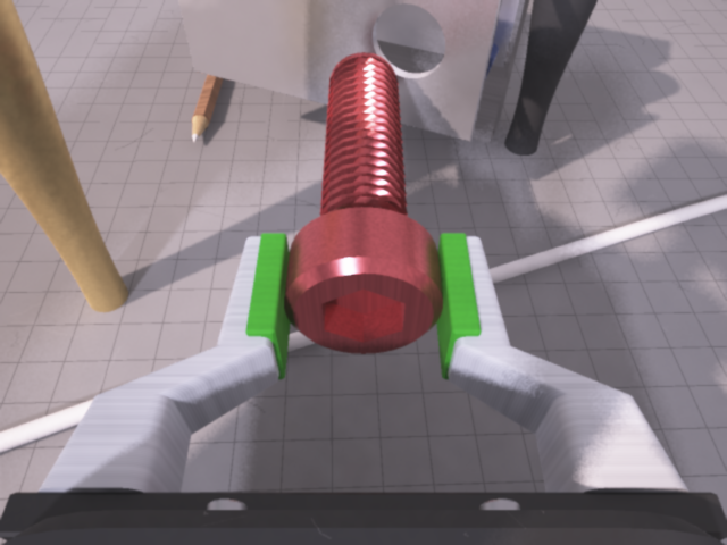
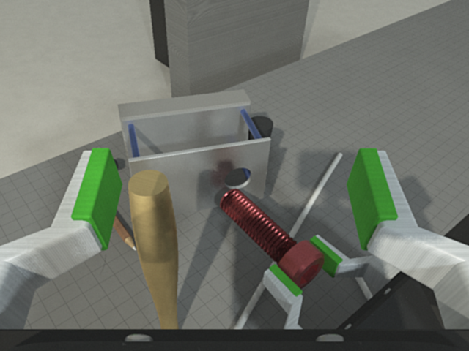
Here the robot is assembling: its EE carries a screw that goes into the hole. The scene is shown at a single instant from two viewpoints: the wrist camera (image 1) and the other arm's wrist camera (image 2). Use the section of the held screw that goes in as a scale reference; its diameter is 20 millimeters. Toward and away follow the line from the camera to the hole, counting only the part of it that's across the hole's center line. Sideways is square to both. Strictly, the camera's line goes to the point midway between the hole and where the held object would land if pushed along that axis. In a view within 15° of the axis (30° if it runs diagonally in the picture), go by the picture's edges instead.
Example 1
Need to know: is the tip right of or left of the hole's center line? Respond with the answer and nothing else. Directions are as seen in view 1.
left
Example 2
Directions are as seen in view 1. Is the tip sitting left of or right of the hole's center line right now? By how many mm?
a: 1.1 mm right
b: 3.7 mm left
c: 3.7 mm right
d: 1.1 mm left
b
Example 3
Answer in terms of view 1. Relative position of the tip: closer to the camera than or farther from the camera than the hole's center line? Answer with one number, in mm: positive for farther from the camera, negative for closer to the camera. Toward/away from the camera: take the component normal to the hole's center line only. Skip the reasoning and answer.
12.6
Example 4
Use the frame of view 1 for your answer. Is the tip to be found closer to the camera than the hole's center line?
no
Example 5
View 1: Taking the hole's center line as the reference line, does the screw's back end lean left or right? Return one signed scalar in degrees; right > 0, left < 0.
19
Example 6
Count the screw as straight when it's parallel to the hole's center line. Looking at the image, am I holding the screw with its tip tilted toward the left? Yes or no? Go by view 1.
Yes
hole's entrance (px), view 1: (408, 42)
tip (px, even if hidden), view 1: (363, 82)
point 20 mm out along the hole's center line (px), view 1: (383, 78)
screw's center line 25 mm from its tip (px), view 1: (363, 137)
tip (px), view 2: (229, 198)
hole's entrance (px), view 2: (238, 178)
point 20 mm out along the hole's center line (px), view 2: (246, 197)
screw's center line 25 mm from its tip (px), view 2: (251, 219)
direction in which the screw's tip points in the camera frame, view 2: [-0.62, -0.55, 0.56]
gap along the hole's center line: 9.9 mm
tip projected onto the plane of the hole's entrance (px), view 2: (226, 189)
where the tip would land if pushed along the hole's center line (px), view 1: (375, 66)
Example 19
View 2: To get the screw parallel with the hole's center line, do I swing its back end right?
no
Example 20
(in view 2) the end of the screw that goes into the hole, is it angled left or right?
left
